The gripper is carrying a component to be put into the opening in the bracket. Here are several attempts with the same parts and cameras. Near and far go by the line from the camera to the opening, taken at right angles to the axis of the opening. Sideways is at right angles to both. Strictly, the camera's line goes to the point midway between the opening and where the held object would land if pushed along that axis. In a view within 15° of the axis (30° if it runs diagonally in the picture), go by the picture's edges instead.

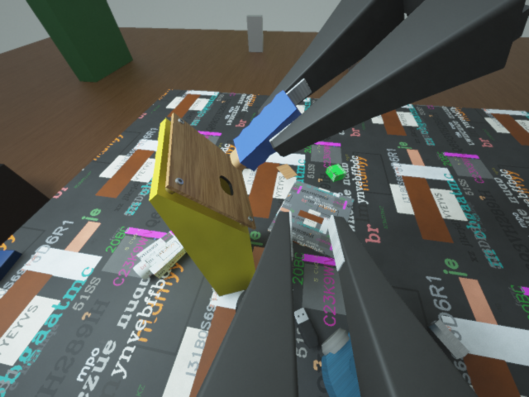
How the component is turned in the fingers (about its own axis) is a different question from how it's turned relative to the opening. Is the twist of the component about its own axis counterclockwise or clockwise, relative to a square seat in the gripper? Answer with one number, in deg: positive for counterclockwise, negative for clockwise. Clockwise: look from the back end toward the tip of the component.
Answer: 0.0

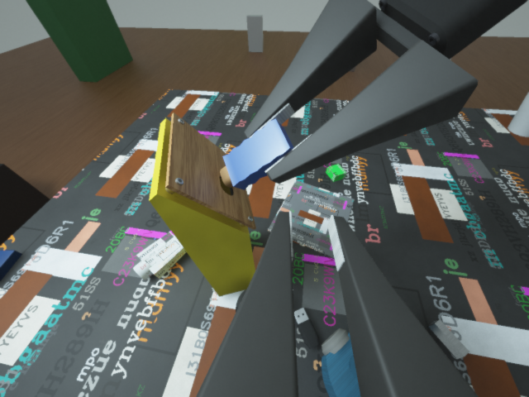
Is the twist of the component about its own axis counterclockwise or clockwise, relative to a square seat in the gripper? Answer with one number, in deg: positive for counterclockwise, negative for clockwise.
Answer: -0.1
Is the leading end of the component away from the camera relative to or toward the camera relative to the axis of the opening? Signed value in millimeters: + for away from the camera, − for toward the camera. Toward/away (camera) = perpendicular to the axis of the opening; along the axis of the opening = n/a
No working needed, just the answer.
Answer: 4.6

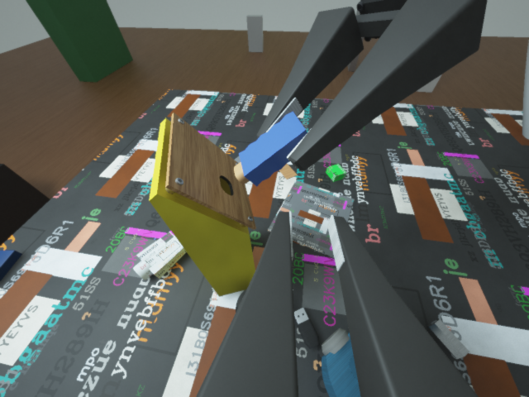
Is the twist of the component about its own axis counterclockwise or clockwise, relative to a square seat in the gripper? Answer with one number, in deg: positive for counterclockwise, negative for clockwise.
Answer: -2.4
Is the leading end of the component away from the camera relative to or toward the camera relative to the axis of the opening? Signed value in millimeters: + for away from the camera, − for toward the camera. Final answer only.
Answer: 0.1

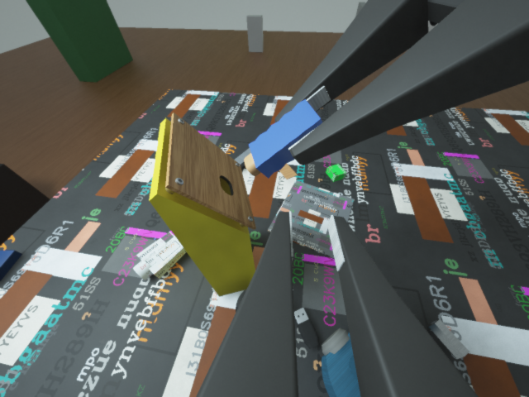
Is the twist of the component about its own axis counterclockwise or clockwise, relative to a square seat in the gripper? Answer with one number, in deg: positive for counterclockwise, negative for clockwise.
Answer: 0.0
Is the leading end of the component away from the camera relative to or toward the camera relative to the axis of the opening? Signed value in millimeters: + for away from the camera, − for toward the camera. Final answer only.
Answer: 0.0

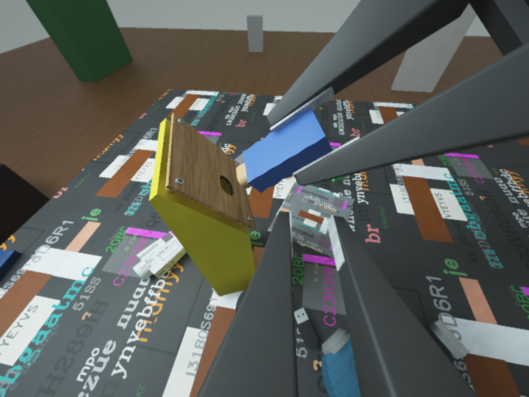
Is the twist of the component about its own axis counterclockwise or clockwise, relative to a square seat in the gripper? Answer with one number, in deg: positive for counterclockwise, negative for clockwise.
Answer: -31.1
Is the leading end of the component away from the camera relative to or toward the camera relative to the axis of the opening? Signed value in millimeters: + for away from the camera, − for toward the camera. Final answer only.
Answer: -16.4

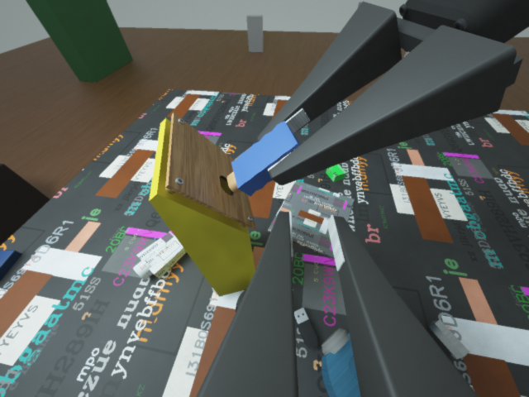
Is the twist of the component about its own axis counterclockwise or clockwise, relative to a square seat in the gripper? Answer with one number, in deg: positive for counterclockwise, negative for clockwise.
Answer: 2.4
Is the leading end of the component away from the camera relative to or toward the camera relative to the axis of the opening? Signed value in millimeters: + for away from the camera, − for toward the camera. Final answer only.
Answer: -2.2

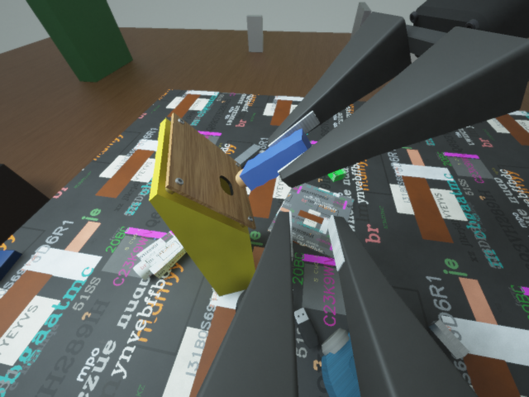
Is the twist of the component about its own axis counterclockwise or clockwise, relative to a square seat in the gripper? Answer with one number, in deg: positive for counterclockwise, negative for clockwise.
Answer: -21.5
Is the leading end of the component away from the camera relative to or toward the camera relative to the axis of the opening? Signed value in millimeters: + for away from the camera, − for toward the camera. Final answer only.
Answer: 4.4

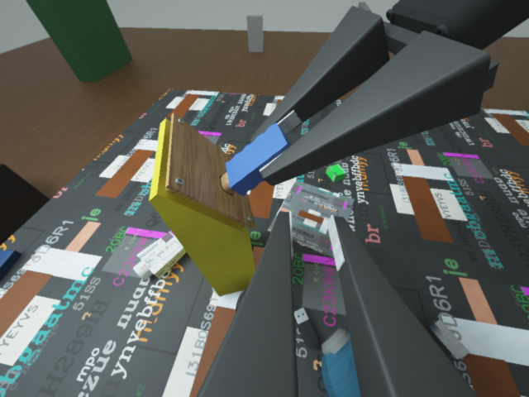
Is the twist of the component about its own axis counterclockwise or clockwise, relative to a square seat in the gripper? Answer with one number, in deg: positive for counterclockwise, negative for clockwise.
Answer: 0.0
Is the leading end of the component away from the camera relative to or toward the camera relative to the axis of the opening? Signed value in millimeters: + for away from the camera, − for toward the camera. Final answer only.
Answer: -0.4
